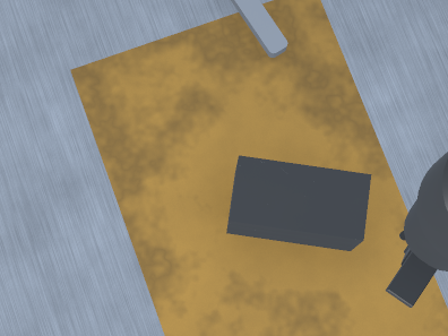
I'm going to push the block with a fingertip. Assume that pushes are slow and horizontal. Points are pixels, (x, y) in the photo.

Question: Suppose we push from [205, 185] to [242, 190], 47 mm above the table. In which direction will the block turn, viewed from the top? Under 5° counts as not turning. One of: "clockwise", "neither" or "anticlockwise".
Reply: neither
